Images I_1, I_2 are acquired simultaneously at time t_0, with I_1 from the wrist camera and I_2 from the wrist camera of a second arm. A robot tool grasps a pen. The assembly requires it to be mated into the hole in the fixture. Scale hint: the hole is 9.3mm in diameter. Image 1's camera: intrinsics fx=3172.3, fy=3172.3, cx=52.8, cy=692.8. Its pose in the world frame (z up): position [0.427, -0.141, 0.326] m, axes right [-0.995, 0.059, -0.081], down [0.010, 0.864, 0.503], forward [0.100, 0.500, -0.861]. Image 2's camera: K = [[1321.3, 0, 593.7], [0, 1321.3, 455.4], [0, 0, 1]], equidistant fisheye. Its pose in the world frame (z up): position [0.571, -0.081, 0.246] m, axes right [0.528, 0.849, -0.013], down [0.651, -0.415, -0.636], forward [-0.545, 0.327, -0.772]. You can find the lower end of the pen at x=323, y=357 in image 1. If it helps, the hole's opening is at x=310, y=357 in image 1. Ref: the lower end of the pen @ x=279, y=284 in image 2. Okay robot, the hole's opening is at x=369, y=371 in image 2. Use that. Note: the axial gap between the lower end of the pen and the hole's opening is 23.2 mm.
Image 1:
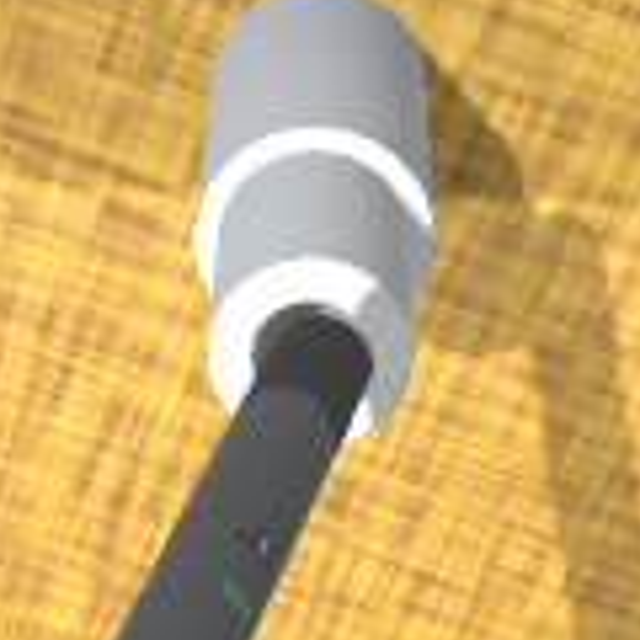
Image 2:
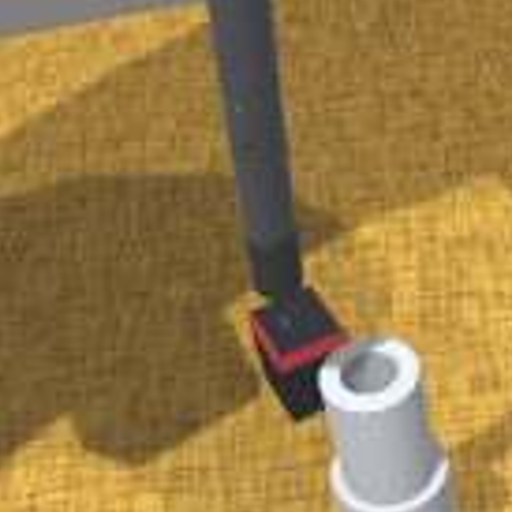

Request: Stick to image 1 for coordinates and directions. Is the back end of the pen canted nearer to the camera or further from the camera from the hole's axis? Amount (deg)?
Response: further, 1 degree
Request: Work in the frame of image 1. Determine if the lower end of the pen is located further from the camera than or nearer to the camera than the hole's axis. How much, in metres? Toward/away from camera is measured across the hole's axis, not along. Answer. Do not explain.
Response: nearer, 0.0104 m
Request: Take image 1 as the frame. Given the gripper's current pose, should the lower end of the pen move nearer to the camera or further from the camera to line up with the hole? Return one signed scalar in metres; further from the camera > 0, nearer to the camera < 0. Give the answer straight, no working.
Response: +0.0104
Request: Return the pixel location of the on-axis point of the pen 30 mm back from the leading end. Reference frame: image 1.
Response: x=225, y=555
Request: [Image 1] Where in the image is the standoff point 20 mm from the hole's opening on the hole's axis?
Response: x=307, y=470
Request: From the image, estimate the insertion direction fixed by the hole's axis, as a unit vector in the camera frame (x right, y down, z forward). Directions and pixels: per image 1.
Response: [0.08, -0.50, 0.86]
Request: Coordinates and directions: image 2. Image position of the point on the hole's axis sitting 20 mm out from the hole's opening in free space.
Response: x=350, y=278
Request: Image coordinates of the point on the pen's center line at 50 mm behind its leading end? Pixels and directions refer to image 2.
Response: x=241, y=23
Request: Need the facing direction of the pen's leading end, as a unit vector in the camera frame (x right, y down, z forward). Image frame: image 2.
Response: [-0.10, 0.50, 0.86]
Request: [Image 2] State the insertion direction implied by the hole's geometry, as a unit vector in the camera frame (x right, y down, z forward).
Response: [0.01, 0.64, 0.77]
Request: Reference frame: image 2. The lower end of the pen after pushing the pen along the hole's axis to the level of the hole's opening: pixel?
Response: x=306, y=392
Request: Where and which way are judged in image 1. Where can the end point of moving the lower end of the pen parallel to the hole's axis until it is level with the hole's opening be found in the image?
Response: x=326, y=233
